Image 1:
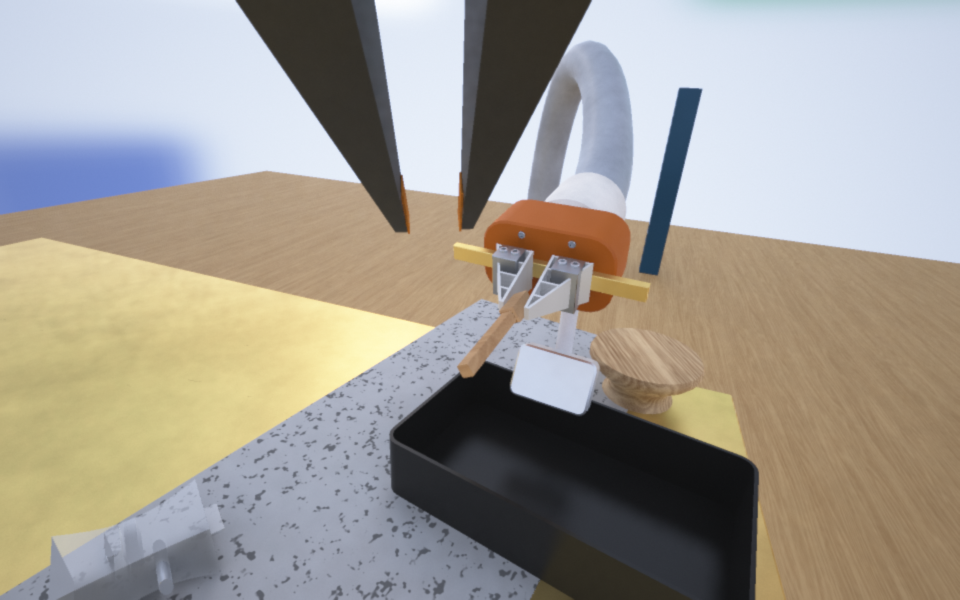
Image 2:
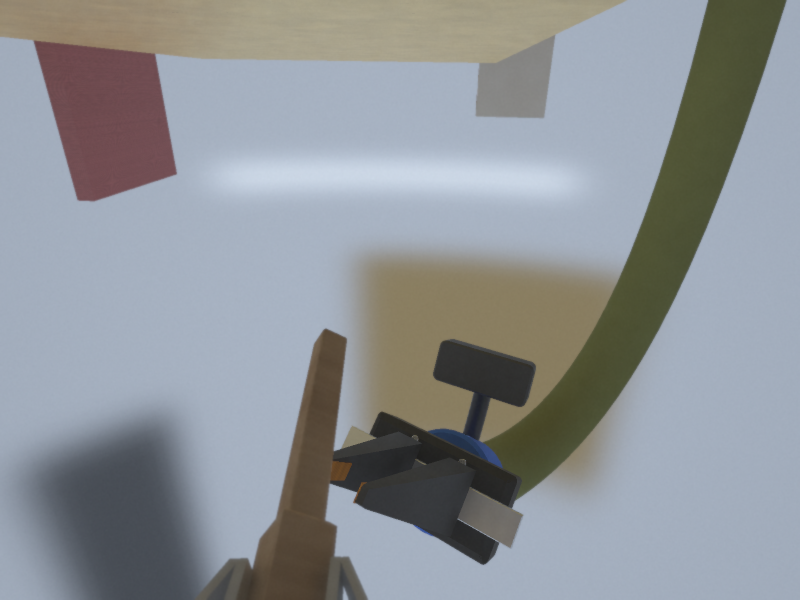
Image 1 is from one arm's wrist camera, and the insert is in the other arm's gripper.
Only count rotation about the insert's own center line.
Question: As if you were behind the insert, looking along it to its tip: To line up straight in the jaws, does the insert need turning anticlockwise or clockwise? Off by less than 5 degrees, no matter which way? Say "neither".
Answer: Anticlockwise

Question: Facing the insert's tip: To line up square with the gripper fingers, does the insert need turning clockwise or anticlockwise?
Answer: Clockwise

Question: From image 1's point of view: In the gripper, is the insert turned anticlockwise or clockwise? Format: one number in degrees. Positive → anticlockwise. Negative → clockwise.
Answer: 31

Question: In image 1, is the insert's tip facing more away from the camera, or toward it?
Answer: Toward
